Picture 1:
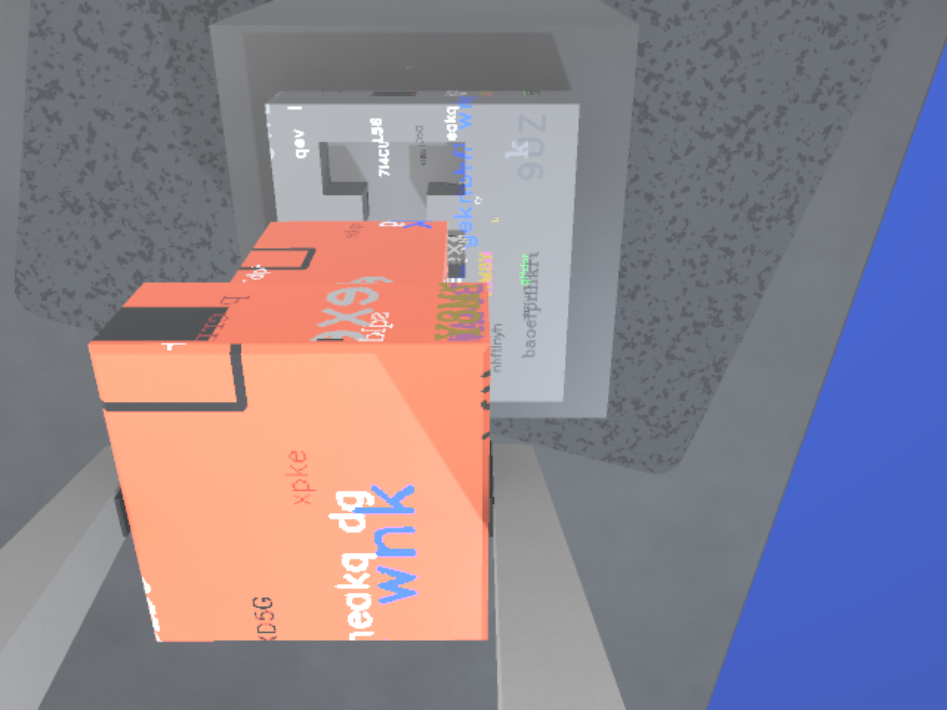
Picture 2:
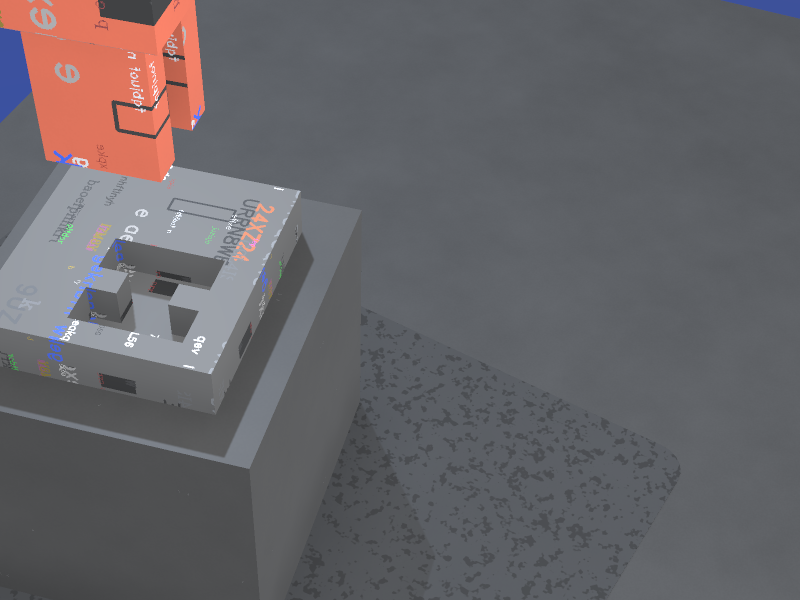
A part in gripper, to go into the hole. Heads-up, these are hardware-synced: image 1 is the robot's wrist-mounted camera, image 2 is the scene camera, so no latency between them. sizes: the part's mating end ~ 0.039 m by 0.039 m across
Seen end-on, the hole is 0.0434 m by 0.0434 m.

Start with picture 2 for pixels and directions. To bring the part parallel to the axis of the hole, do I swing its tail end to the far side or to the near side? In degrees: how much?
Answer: 0.1° to the near side

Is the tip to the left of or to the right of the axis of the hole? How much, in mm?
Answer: 0.4 mm right

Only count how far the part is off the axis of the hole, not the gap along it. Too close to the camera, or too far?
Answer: Too close.

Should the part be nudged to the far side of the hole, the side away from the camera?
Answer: Yes

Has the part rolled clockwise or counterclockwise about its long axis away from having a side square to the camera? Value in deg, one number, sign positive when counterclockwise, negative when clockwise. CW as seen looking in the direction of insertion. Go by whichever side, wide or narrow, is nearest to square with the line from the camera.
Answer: -27.7

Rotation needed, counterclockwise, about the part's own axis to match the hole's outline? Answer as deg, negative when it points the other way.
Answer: 0.0

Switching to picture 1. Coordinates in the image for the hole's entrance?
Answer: (394,212)

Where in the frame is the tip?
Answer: (364,302)

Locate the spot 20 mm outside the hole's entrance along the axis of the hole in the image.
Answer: (389,233)

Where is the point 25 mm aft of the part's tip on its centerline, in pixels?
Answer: (350,350)

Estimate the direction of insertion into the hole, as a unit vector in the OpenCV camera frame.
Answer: [0.00, -0.45, 0.89]

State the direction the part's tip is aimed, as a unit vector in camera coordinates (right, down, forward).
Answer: [0.00, -0.45, 0.89]

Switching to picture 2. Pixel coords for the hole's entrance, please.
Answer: (147,288)

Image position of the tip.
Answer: (127,134)

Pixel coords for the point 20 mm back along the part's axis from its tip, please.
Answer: (120,84)

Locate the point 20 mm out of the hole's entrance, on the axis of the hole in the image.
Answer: (142,248)

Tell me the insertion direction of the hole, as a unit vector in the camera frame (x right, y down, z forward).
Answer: [-0.03, 0.71, 0.71]

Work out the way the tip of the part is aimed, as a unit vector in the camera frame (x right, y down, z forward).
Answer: [-0.02, 0.71, 0.71]

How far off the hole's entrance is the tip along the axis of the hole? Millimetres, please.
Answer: 72.0 mm

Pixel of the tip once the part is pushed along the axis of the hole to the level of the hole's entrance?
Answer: (149,291)

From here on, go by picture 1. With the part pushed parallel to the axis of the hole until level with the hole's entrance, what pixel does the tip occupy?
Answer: (391,209)

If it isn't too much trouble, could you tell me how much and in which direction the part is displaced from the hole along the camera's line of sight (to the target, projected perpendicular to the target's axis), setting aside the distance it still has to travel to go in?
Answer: 0.8 mm toward the camera

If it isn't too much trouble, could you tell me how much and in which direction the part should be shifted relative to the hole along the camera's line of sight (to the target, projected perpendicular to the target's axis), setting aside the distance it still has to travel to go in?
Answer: 0.8 mm away from the camera
